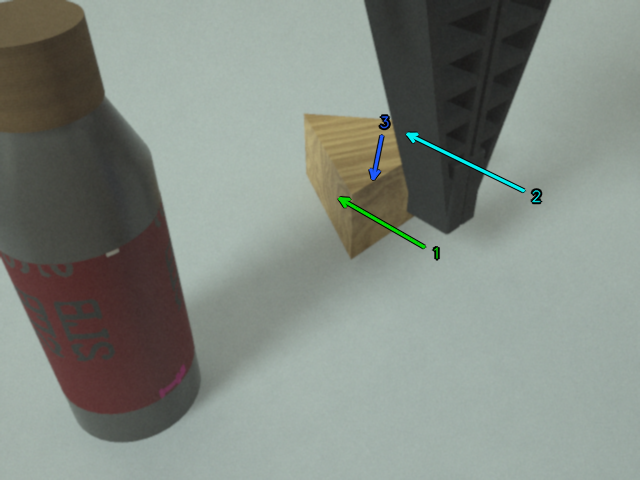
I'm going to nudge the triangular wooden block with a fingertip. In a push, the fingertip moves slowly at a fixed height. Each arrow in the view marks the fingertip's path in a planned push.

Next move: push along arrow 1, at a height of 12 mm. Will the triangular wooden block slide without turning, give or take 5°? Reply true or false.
false
